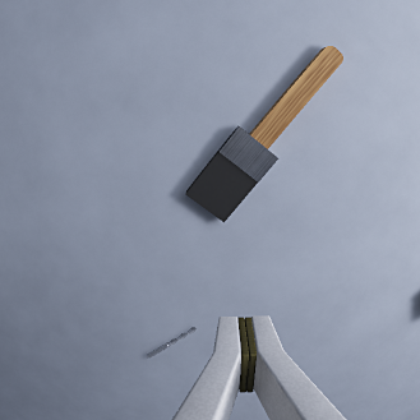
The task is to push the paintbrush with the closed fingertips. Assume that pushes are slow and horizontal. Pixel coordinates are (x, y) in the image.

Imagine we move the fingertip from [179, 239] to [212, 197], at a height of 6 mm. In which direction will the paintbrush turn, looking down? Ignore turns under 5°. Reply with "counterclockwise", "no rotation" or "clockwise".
no rotation
